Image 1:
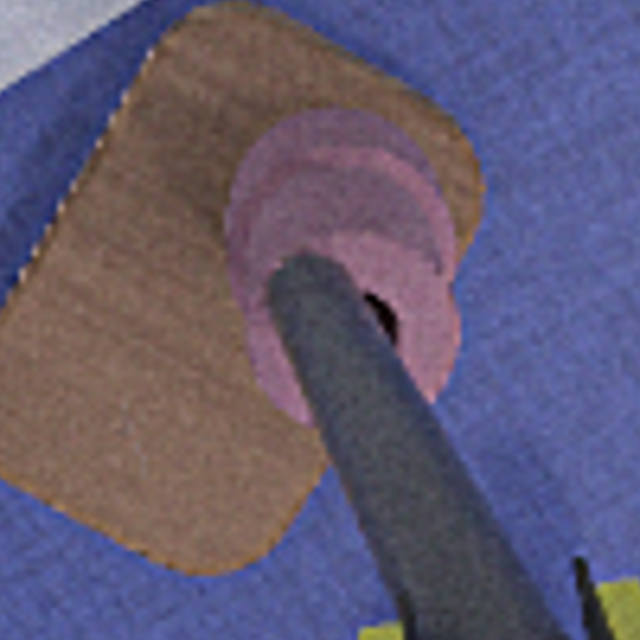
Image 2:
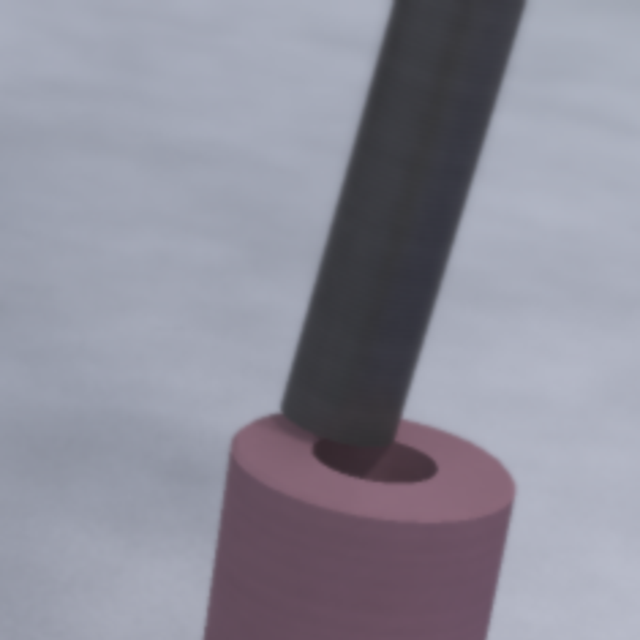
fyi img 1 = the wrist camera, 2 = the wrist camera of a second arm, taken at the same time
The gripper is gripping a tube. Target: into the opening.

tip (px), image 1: x=311, y=298
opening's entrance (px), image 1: x=353, y=335
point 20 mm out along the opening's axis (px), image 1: x=365, y=417
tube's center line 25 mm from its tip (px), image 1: x=358, y=390
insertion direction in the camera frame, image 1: [0.00, -0.25, 0.97]
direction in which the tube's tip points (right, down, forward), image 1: [-0.11, -0.22, 0.97]
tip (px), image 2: x=337, y=421
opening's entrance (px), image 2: x=374, y=459
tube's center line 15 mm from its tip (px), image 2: x=401, y=202
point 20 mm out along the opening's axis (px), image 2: x=427, y=149
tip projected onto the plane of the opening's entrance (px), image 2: x=336, y=429
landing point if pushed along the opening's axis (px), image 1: x=310, y=296

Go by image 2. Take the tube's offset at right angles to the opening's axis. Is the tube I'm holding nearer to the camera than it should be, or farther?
It's farther than it should be.

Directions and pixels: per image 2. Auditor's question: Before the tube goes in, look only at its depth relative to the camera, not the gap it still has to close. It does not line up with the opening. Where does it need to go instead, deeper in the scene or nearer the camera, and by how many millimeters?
Nearer the camera, 4 mm

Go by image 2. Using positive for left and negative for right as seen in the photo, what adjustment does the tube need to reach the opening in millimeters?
-3 mm

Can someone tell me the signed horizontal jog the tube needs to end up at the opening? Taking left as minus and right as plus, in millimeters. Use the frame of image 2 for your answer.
+3 mm

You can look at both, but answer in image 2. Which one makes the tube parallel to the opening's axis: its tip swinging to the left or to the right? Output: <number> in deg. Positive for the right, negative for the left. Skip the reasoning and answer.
7

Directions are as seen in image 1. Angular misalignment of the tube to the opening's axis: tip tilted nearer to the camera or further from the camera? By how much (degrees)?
further, 1°

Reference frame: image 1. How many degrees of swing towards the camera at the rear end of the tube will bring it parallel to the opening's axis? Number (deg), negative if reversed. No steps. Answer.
-1

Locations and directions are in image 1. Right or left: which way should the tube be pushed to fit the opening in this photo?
It should be pushed to the right.

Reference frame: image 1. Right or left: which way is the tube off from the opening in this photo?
It's off to the left.
